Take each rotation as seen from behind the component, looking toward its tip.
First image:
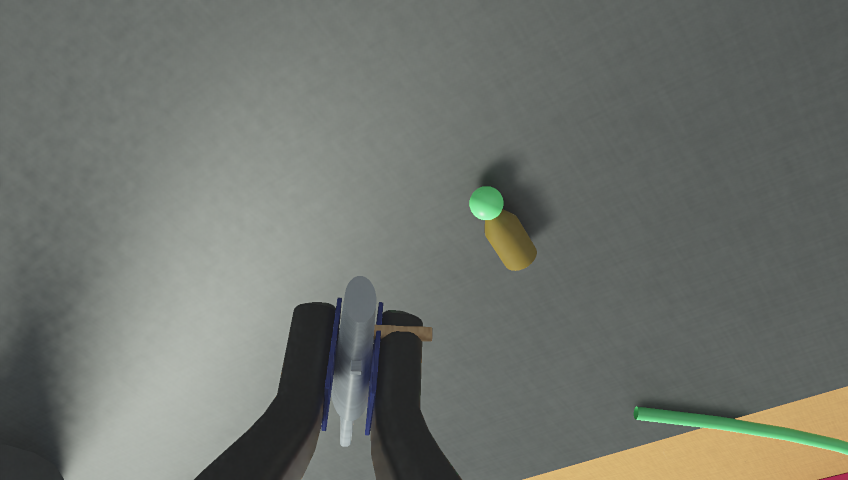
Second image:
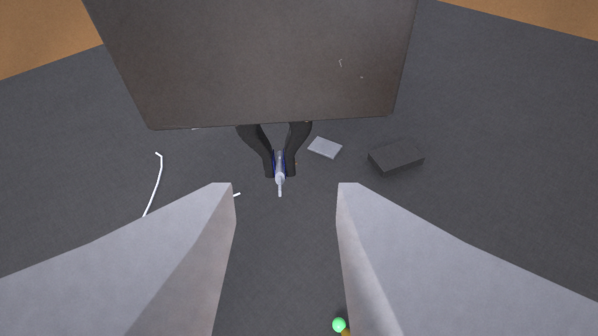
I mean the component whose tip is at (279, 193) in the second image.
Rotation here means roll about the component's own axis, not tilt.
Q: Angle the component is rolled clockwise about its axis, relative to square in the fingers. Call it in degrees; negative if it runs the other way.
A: -4.7
